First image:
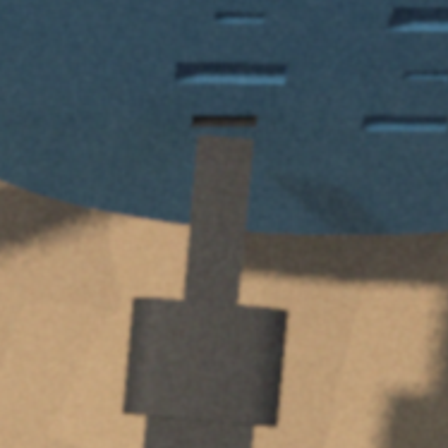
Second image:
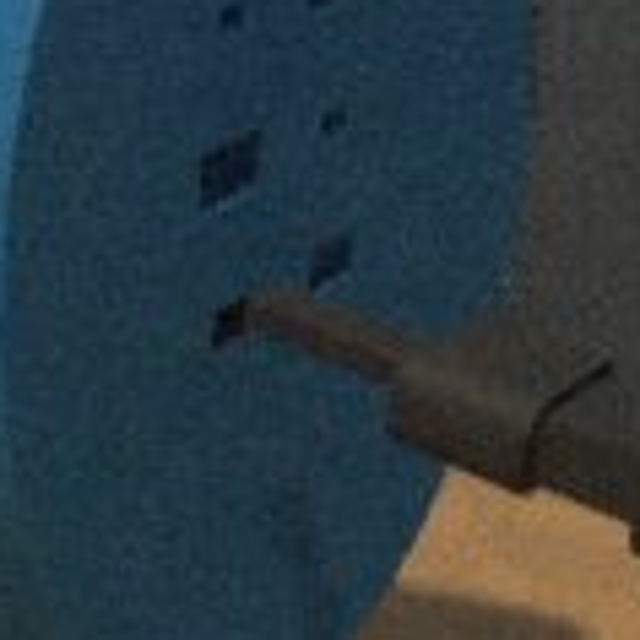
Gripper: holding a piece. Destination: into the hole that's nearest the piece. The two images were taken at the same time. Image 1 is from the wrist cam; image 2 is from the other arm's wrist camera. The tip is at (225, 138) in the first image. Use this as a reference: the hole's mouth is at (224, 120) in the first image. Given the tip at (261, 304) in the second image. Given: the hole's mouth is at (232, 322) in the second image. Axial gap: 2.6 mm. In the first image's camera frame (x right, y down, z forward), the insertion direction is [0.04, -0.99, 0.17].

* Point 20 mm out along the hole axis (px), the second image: (456, 363)
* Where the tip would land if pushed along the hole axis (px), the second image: (233, 299)
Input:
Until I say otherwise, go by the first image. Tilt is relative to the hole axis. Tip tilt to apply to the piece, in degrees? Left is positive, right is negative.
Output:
+4°
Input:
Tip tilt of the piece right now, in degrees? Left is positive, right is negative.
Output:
-4°
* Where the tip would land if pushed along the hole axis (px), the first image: (225, 113)
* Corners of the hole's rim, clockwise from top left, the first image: (194, 115), (255, 116), (253, 126), (193, 125)
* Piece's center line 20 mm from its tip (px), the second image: (475, 391)
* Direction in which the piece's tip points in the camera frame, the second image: [-0.84, -0.32, 0.44]
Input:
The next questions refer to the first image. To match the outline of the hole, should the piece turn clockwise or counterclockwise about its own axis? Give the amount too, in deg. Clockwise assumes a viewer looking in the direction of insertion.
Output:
0°
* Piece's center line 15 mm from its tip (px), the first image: (211, 289)
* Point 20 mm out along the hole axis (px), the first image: (220, 313)
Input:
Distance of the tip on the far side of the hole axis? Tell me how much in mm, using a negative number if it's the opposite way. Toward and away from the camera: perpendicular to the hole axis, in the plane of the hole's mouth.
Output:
-2.0
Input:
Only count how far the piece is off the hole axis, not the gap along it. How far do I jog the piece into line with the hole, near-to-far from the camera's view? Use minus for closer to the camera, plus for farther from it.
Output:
+2.0 mm
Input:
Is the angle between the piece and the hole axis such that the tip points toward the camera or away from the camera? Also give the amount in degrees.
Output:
Toward, 10°
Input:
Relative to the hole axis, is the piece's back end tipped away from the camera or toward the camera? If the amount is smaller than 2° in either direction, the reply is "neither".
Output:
Away
